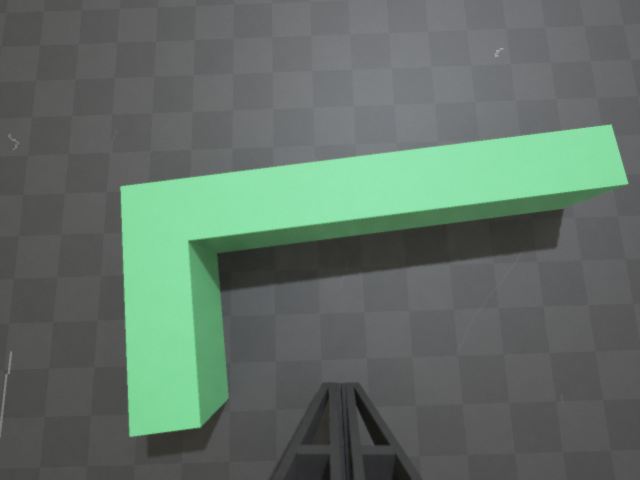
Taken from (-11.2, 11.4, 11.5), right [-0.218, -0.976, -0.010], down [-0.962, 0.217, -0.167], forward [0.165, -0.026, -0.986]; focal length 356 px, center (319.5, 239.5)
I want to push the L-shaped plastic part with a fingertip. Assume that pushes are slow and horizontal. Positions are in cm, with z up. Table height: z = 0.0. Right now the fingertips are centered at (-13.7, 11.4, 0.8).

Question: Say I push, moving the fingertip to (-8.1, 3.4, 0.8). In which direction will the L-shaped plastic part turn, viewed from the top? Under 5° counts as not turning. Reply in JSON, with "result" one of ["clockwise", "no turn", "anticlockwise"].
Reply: {"result": "anticlockwise"}
